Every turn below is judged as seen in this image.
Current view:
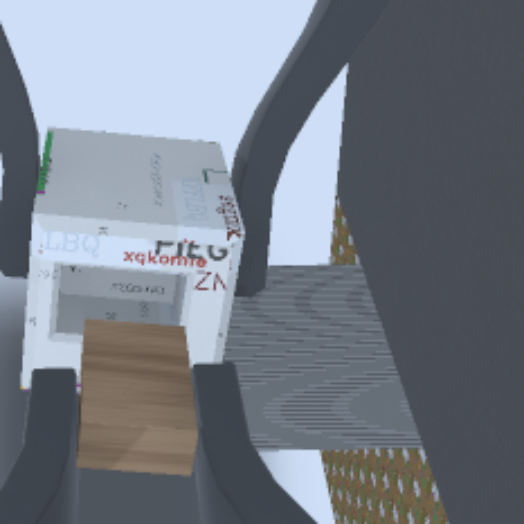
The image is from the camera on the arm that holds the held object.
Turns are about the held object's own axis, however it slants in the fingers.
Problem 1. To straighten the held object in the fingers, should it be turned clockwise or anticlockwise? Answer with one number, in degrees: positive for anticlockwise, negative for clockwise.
+8
